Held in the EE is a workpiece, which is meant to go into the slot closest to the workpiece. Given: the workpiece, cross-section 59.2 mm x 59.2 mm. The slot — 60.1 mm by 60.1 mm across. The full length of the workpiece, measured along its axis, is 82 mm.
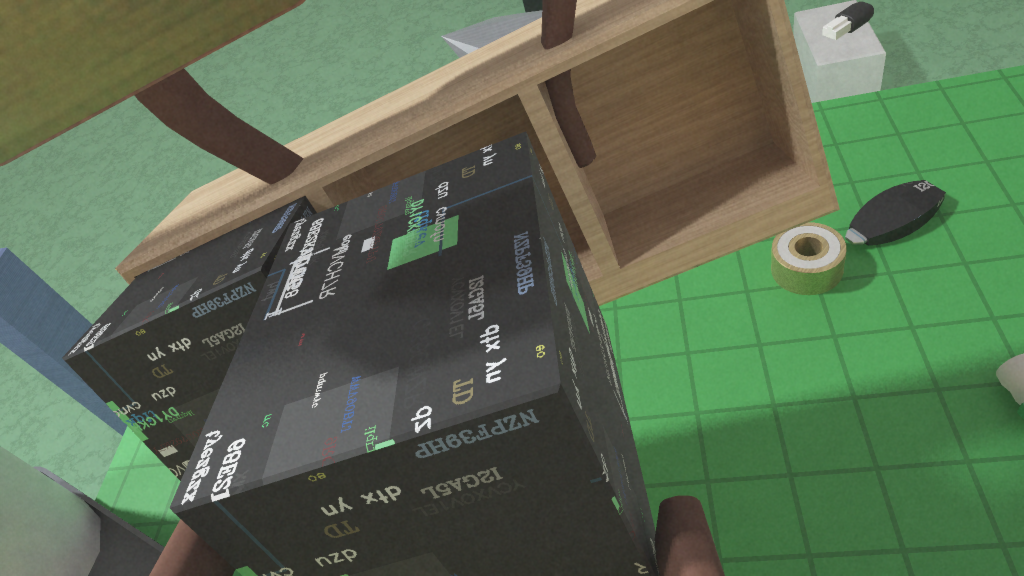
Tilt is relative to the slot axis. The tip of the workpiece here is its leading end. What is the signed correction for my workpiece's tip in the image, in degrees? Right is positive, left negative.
2.2°
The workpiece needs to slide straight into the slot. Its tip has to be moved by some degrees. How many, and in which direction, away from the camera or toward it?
5.5 degrees, away from the camera.
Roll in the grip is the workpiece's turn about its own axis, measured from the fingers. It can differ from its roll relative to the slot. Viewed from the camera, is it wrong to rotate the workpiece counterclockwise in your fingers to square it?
Yes
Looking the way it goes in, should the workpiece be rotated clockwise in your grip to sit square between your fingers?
Yes
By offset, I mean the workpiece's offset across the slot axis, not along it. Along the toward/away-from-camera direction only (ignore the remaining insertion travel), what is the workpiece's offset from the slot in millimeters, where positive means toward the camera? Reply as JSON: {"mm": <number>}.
{"mm": 2.3}
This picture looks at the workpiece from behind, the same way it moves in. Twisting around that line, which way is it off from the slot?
Clockwise.
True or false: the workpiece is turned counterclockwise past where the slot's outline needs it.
False
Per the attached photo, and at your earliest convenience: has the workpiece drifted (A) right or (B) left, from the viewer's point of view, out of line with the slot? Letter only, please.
B
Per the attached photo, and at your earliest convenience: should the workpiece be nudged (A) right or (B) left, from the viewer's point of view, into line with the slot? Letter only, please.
A
